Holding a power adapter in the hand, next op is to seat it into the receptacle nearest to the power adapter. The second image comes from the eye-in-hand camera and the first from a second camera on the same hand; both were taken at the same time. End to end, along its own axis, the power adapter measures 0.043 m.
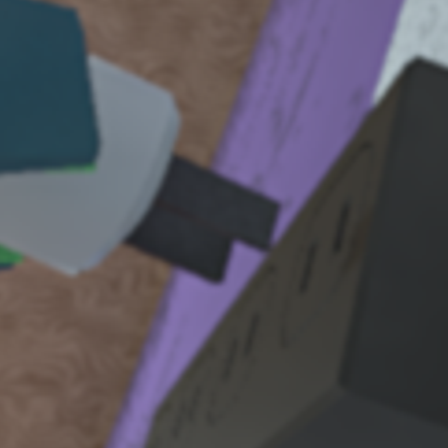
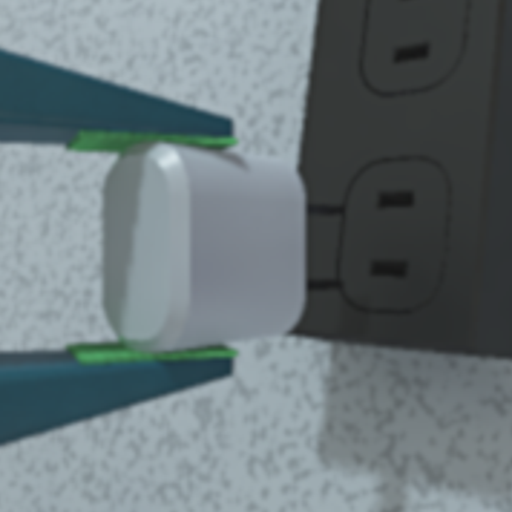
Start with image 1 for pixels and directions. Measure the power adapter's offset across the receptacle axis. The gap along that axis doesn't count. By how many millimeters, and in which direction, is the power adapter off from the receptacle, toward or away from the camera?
6.5 mm toward the camera

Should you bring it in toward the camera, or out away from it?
Out away from it

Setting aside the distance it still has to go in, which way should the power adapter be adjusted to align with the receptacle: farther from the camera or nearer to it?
Farther

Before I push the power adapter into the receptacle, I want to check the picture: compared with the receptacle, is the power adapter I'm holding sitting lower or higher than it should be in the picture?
lower

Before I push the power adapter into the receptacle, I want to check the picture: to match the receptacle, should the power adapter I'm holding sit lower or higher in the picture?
higher

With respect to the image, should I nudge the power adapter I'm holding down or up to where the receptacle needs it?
up

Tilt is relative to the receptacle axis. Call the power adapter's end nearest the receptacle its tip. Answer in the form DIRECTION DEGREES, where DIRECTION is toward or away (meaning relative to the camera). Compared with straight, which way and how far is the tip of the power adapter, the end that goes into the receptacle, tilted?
away 10

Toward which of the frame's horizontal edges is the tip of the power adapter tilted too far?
Toward the bottom edge

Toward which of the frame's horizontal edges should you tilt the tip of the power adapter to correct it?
Toward the top edge

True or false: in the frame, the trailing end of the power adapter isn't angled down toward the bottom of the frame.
True
